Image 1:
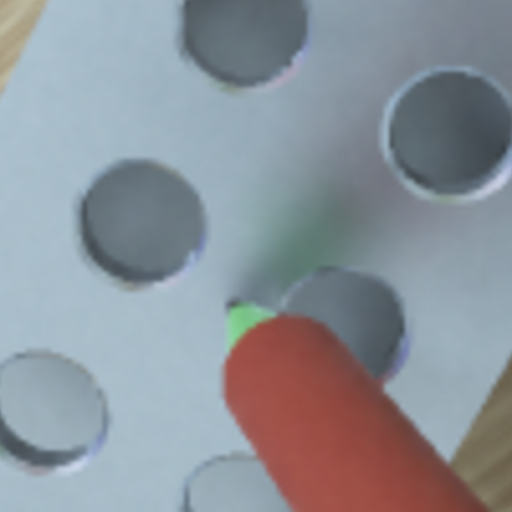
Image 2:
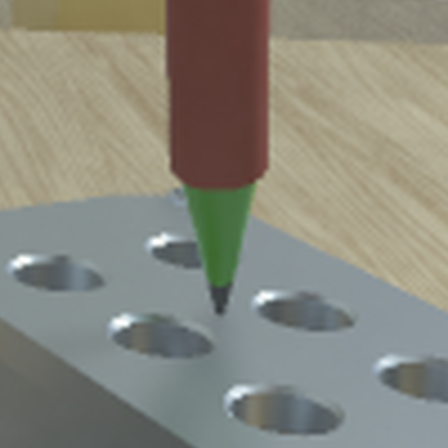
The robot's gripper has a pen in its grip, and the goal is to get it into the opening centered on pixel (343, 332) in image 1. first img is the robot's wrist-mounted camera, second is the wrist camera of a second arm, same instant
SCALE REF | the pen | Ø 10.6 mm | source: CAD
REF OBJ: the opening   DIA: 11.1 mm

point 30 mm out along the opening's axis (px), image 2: (193, 73)
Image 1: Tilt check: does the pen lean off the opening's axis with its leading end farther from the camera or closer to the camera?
farther
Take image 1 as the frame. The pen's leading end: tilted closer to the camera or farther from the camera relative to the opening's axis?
farther
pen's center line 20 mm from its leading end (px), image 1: (285, 375)
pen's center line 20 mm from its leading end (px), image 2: (218, 167)
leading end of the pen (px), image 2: (220, 313)
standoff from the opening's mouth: 0.3 mm
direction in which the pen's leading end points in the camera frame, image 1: [-0.32, -0.19, 0.93]
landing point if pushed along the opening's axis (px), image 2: (220, 315)
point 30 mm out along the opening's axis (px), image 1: (320, 458)
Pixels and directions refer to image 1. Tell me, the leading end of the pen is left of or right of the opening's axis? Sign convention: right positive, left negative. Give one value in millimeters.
-10.2
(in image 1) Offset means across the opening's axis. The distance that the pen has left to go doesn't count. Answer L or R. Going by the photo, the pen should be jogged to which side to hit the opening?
R
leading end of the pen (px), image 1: (232, 304)
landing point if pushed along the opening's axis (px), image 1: (232, 303)
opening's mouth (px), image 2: (162, 335)
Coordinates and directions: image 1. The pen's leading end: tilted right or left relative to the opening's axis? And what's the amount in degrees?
18° left
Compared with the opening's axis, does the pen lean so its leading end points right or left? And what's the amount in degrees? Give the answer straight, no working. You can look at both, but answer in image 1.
18° left
